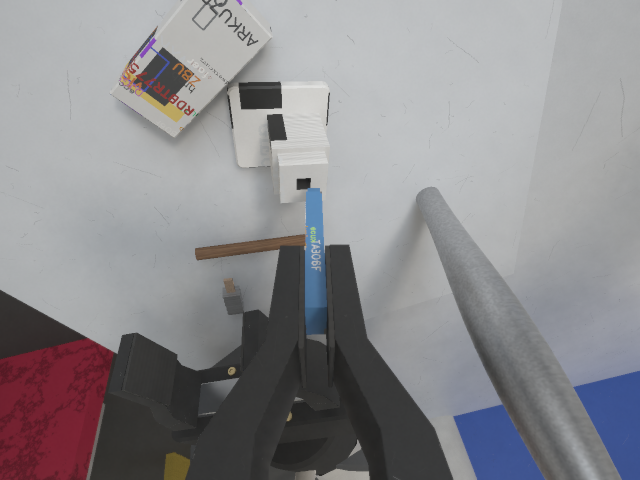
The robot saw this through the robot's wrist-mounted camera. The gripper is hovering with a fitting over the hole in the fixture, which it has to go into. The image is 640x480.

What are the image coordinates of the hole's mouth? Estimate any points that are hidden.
[303, 184]
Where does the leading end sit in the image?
[313, 192]
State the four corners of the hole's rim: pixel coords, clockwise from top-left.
[296, 178], [310, 178], [310, 188], [296, 189]
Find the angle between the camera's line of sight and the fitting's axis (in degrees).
39°
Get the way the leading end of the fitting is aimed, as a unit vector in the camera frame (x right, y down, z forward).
[-0.04, -0.72, 0.69]
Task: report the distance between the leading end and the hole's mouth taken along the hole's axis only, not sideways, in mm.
5 mm
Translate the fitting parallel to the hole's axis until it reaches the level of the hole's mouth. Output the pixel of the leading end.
[311, 184]
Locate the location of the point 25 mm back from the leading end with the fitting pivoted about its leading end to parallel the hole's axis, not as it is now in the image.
[325, 240]
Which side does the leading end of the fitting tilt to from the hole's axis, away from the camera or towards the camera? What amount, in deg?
away, 3°
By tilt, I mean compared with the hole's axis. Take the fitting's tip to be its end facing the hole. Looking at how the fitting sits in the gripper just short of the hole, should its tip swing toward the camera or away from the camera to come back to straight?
Its tip should swing 3° toward the camera.
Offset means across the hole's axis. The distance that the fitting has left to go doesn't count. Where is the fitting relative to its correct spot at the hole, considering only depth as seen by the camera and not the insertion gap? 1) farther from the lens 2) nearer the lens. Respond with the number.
1
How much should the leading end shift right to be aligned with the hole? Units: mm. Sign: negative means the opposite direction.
-3
